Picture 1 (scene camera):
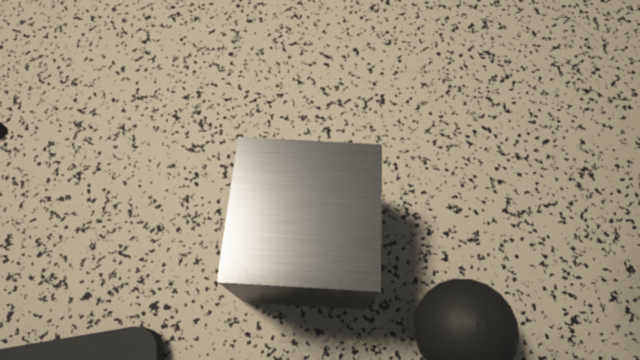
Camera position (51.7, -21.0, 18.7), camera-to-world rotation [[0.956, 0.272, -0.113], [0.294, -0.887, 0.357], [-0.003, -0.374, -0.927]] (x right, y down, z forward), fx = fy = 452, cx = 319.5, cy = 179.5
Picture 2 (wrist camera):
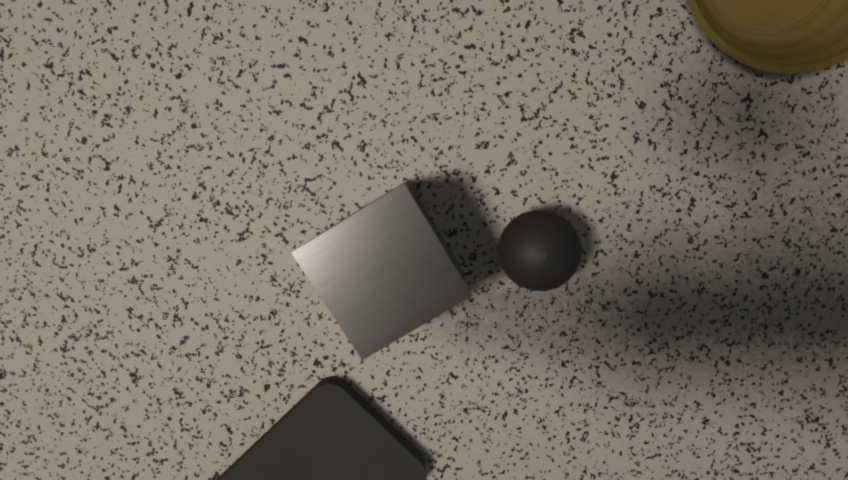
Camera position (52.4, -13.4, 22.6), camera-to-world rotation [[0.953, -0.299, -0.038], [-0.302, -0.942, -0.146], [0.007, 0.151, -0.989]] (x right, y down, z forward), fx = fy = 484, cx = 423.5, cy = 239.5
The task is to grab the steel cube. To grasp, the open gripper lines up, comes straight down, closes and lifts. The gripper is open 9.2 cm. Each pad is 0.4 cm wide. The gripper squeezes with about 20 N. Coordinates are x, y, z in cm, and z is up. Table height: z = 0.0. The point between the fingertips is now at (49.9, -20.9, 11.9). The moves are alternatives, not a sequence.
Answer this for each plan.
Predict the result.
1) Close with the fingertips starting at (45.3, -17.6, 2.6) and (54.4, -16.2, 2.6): It's held firmly, and lifts cleanly.
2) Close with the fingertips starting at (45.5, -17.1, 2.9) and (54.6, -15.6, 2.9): It's held firmly, and lifts cleanly.
